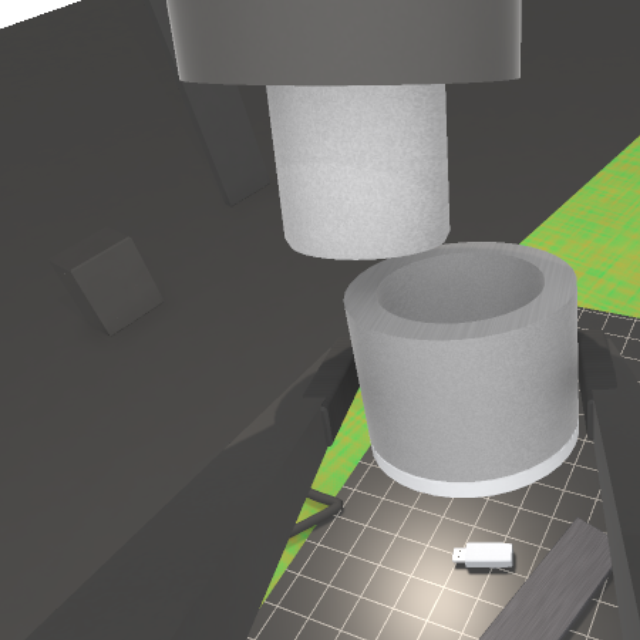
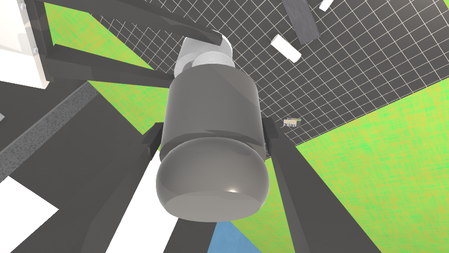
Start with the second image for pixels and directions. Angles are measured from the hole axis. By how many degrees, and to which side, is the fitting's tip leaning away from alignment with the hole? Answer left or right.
6.4 degrees, left
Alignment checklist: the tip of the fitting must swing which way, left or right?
right
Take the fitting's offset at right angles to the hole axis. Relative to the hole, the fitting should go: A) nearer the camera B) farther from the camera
B
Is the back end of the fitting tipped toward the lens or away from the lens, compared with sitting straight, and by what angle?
Away from the lens, 4.1°
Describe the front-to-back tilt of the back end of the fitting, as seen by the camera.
Leaning away from the camera
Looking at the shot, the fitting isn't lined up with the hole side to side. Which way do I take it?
Left
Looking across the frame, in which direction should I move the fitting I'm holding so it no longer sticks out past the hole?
To the left.
